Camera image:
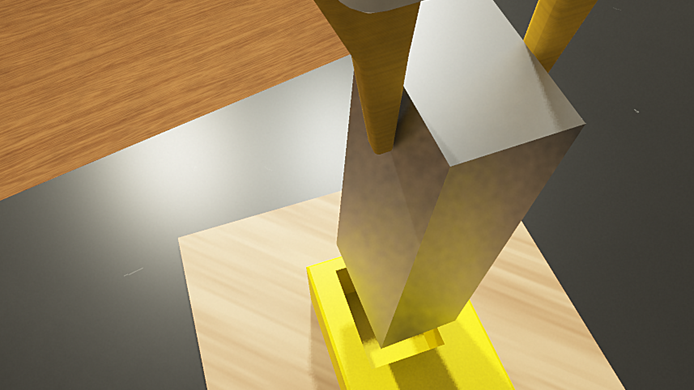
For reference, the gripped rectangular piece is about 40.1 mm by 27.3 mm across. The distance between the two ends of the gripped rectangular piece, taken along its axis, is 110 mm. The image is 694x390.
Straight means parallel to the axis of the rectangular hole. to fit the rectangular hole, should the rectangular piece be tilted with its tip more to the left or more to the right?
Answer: right
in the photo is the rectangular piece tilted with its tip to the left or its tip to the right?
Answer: left
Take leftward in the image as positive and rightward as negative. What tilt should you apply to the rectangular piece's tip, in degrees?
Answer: -5°
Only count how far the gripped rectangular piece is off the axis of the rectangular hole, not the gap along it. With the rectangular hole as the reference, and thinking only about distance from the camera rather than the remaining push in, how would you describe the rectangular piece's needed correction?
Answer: Closer to the camera
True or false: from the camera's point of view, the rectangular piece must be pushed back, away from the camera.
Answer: False
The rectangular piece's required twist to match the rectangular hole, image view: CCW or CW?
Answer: CW
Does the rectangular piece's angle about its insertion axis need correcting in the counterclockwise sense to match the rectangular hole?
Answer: No.
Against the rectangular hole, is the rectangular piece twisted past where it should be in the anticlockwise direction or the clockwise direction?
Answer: anticlockwise
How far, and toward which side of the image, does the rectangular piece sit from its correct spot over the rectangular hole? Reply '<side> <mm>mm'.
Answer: right 1.3mm
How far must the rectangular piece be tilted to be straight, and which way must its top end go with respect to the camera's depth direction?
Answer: 4 degrees, top end away from the camera
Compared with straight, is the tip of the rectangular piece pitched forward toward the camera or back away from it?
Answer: The tip is pitched back away from the camera.
